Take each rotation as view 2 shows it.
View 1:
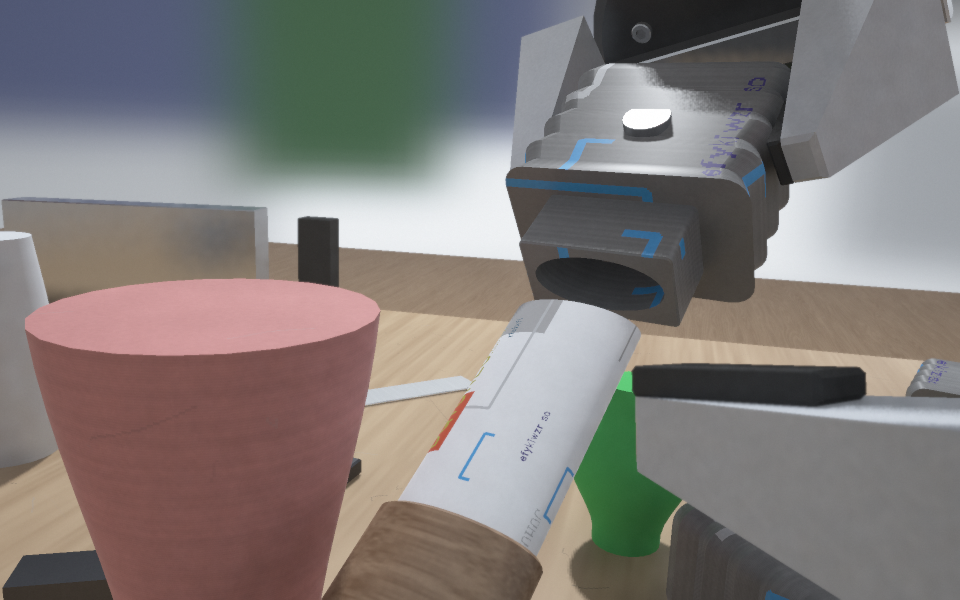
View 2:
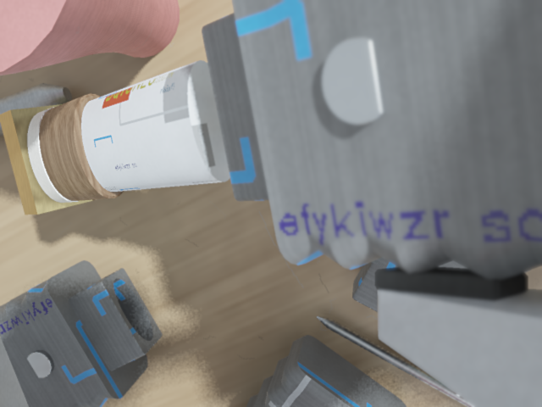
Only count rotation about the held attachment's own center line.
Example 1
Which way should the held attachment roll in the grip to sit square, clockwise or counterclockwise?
Clockwise
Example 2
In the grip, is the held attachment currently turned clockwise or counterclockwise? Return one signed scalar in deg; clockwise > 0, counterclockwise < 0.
-15
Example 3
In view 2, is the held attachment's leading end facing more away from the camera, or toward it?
Away
